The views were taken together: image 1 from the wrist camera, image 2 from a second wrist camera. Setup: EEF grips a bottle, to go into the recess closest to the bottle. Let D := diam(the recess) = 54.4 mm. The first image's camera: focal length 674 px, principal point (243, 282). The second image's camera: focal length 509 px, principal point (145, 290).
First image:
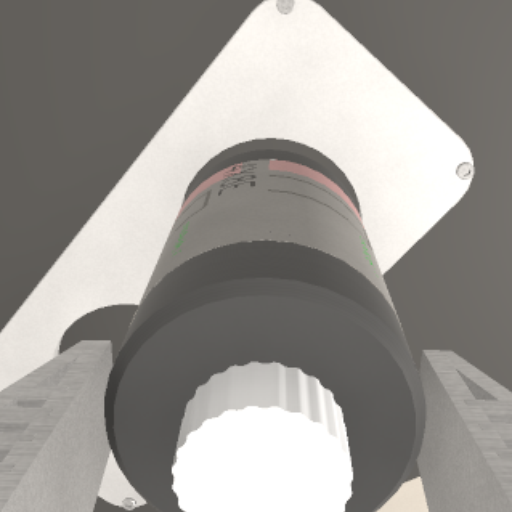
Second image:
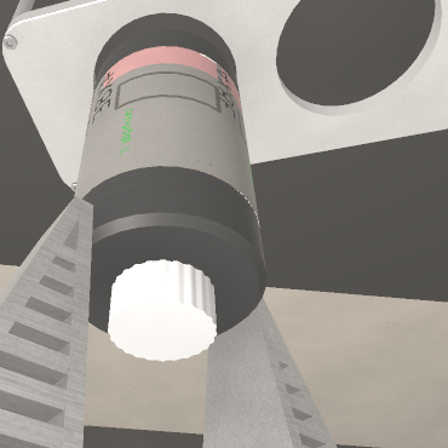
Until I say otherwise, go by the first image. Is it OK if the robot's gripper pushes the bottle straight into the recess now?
Yes. It's lined up and straight, so guide it straight in.
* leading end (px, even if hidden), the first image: (268, 239)
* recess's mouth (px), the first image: (269, 230)
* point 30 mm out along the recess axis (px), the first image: (268, 269)
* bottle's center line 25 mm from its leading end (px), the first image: (267, 274)
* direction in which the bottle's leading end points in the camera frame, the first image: [0.04, -0.40, 0.92]
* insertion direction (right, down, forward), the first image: [0.04, -0.40, 0.91]
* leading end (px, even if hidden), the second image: (165, 99)
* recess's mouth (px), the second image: (164, 88)
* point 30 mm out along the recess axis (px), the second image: (164, 135)
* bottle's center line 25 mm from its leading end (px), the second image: (165, 140)
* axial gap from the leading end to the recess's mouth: 8 mm
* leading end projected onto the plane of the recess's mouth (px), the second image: (166, 88)
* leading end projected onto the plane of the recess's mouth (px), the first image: (268, 230)
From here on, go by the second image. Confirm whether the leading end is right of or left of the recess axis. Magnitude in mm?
0 mm
